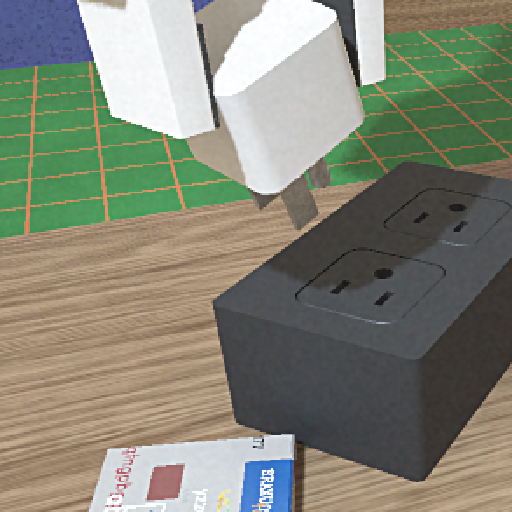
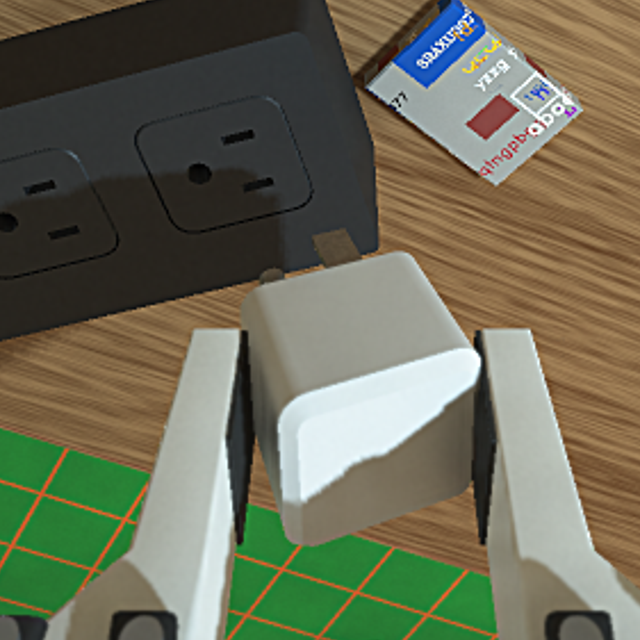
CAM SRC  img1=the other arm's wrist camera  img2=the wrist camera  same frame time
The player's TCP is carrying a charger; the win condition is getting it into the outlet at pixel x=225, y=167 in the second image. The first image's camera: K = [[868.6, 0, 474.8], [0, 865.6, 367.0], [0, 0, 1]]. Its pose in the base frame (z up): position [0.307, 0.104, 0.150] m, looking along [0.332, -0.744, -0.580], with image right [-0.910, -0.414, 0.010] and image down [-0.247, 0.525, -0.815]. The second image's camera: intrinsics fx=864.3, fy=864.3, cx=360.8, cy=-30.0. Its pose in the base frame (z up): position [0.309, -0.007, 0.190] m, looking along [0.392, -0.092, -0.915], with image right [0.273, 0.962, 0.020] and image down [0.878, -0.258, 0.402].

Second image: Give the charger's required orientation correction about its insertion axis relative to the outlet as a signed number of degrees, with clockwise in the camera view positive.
-16°
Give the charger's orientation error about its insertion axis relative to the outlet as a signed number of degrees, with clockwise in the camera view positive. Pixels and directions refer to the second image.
16°
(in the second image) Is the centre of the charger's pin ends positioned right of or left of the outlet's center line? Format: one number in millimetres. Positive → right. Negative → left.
18
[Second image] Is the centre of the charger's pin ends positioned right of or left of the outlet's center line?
right
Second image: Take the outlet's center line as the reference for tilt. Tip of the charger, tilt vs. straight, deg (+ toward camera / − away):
-8°
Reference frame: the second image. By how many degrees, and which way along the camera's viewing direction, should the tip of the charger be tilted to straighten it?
8° toward the camera
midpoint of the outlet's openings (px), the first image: (372, 283)
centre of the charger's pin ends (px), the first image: (304, 198)
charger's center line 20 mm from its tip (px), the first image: (276, 126)
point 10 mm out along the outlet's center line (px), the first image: (370, 248)
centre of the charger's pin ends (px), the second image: (302, 270)
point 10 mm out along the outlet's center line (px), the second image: (218, 197)
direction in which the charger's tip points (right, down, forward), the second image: [-0.34, -0.30, 0.89]
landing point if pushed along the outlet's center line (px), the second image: (307, 171)
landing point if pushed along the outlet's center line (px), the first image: (316, 308)
